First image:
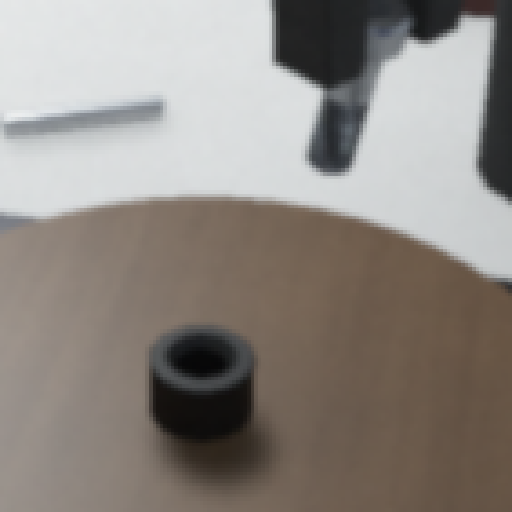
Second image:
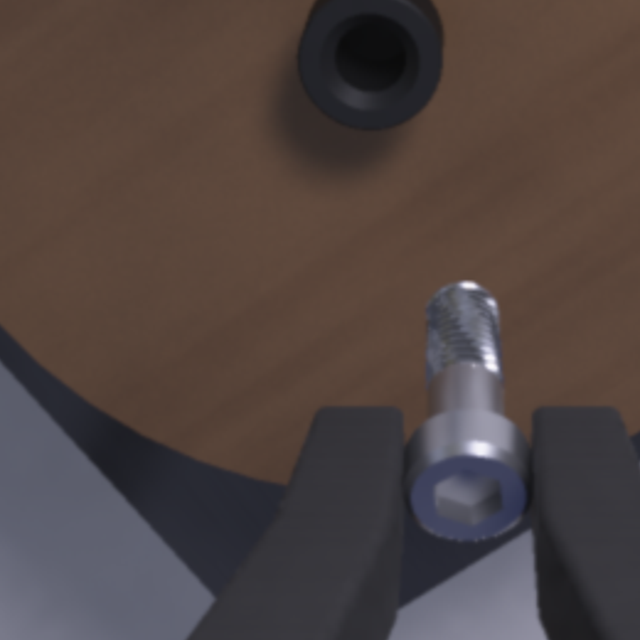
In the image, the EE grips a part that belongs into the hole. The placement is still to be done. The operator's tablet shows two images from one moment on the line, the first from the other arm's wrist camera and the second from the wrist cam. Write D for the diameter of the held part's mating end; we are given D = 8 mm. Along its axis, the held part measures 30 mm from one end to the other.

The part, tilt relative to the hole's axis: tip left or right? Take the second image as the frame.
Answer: left
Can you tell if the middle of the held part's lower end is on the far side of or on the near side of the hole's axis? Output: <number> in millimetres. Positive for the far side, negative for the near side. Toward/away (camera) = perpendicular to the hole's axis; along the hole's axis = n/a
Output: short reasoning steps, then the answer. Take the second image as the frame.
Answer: The second image: tip at [462, 309], hole at [369, 62]
The first image: tip at [328, 161], hole at [201, 356]
Let g be the gap along the axis, d the offset away from the second image's camera, and s the offset to the right in the second image
s ≈ 13.5 mm
In the second image it looks 24.4 mm out along the axis: 0.28 g + 0.95 d - 0.11 s = 24.4
In the first image it looks 31.2 mm out along the axis: 0.78 g - 0.49 d + 0.38 s = 31.2
Solving: g = 42.6 mm, d = 14.7 mm
So: 14.7
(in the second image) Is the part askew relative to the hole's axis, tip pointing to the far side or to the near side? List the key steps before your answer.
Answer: If it were straight, the part would be seen about 24° from end-on
It's seen about 36° from end-on
Its back end leans 36 - 24 = 12° to the far side, so its tip points to the near side
So: near side
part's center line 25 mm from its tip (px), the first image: [365, 33]
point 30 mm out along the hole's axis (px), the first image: [204, 212]
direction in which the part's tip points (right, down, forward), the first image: [-0.17, 0.71, 0.69]
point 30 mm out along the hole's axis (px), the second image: [355, 136]
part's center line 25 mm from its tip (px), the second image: [467, 463]
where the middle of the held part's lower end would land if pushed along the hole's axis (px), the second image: [463, 177]
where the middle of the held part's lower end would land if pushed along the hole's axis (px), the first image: [314, 369]
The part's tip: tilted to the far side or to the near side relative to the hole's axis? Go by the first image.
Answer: far side
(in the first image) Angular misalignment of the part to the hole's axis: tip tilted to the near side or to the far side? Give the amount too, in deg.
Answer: far side, 7°
